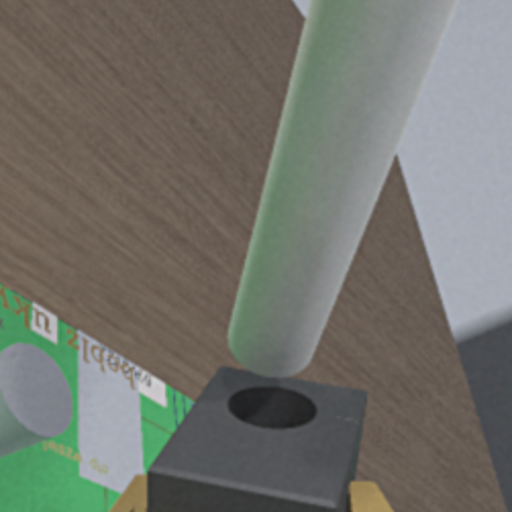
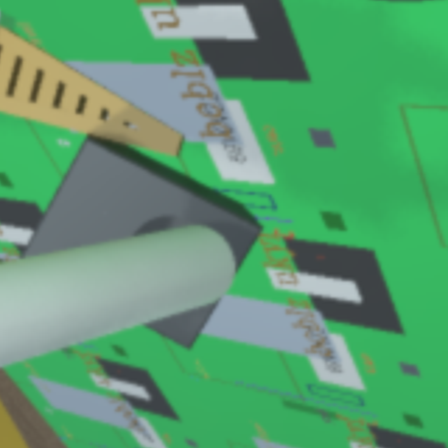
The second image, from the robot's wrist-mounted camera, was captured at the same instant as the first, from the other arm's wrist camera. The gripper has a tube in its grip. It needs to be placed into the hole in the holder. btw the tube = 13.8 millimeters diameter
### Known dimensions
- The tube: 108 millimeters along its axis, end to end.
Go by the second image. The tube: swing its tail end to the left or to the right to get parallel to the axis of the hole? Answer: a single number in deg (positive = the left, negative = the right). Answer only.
-31.0

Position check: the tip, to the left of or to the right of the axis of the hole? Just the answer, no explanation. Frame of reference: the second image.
right

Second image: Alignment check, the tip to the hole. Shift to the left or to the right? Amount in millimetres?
left, 4.3 mm
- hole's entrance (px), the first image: [272, 406]
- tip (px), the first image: [271, 341]
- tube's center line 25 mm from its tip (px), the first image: [307, 231]
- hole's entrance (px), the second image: [168, 254]
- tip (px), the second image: [196, 264]
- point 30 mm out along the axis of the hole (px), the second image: [175, 285]
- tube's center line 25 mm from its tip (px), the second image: [118, 284]
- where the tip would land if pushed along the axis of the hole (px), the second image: [193, 256]
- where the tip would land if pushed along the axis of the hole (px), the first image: [266, 394]

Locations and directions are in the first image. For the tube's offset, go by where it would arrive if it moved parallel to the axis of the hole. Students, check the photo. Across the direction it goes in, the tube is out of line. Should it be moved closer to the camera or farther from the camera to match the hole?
Closer

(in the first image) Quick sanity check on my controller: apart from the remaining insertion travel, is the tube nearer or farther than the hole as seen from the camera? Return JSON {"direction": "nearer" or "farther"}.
{"direction": "farther"}

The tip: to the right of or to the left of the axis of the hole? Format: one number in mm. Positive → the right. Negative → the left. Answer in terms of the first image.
-1.1

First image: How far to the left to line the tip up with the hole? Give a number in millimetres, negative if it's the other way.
-1.1
